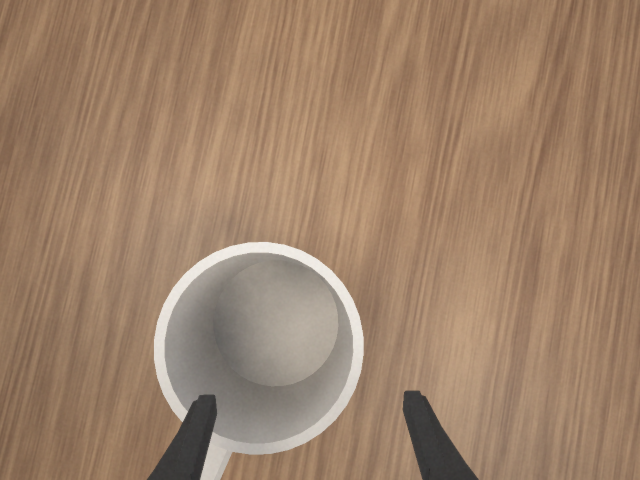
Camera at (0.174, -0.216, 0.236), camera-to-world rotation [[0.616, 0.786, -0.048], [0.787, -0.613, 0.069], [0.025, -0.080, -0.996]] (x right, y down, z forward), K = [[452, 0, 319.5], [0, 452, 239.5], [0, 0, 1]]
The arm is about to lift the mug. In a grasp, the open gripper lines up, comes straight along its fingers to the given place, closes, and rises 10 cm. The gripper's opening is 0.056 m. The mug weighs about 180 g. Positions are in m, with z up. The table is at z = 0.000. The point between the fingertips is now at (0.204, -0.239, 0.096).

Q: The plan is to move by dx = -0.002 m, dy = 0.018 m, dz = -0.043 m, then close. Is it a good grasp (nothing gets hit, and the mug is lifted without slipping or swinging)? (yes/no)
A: yes

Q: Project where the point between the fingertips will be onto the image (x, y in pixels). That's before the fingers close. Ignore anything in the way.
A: (342, 339)
